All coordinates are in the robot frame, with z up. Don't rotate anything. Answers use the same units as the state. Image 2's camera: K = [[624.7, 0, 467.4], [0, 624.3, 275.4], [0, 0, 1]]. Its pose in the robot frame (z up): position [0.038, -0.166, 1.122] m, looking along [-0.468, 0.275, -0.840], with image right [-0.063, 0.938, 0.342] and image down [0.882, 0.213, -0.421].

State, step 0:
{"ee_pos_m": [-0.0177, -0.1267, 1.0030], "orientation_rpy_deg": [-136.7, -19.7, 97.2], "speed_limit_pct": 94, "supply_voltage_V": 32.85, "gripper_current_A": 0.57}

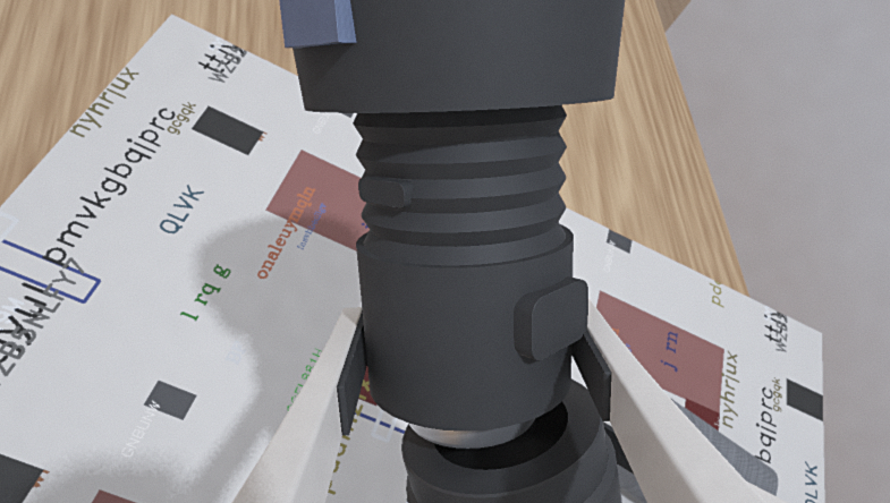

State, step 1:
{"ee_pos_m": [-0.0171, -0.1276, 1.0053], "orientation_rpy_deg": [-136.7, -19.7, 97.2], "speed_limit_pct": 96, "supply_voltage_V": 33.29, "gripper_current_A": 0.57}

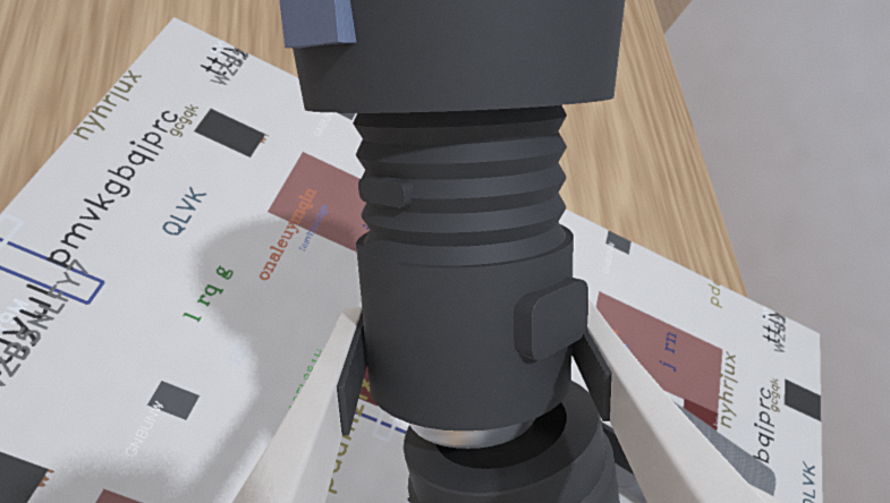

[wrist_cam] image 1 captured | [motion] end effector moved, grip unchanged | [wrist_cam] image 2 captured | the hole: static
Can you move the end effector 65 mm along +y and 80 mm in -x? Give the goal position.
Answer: [-0.0971, -0.0626, 1.0053]
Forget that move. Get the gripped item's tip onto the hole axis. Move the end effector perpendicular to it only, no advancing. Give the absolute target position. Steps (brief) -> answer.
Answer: Now at [-0.0171, -0.1276, 1.0053]
Move by [-0.0012, 0.0045, 0.0023]
x: -0.0171 - 0.0012 = -0.0183
y: -0.1276 + 0.0045 = -0.1231
z: 1.0053 + 0.0023 = 1.0076
=> [-0.0183, -0.1231, 1.0076]
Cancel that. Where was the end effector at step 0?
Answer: [-0.0177, -0.1267, 1.0030]
